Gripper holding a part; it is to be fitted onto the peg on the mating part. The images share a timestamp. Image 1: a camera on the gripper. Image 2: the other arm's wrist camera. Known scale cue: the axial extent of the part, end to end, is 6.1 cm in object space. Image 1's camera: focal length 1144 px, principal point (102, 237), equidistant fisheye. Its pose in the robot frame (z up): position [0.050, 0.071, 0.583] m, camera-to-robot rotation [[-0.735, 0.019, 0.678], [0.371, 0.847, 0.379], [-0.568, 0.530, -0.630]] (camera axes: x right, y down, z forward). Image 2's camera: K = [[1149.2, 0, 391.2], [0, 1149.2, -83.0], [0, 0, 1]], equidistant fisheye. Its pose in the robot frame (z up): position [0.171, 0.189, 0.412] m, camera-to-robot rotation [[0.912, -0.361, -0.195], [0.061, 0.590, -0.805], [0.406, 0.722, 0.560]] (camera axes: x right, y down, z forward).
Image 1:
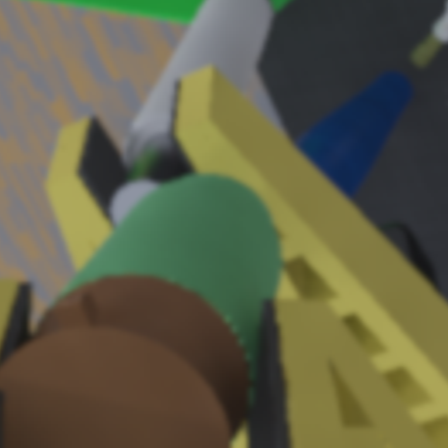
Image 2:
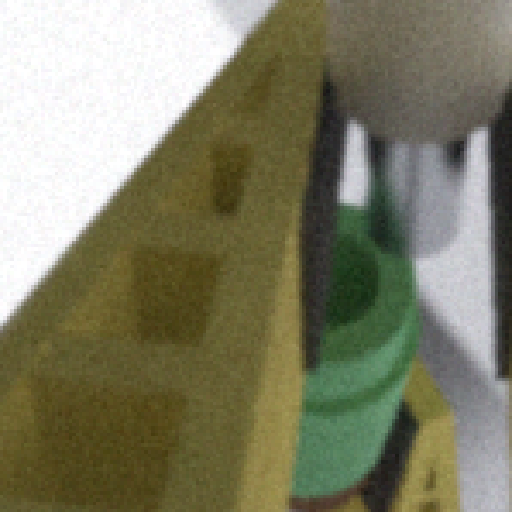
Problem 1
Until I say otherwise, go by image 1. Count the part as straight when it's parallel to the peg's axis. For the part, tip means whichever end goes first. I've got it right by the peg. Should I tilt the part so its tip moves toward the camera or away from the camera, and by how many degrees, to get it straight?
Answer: Tip toward the camera, 10°
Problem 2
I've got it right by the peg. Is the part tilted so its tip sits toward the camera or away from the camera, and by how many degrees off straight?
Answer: Tip away from the camera, 10°
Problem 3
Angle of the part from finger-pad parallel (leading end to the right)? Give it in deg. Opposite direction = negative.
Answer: +9
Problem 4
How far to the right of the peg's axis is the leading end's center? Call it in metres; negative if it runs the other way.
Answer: +0.0085
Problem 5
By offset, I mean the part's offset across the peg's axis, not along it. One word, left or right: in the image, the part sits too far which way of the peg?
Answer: right
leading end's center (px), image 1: (210, 237)
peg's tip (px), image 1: (146, 213)
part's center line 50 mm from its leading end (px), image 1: (130, 394)
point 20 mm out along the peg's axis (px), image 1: (111, 288)
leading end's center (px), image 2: (327, 278)
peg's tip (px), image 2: (412, 218)
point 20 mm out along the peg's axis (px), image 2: (405, 331)
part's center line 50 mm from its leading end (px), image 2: (307, 428)
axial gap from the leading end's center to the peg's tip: 0.0033 m
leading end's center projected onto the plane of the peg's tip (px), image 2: (326, 258)
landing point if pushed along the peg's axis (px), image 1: (213, 226)
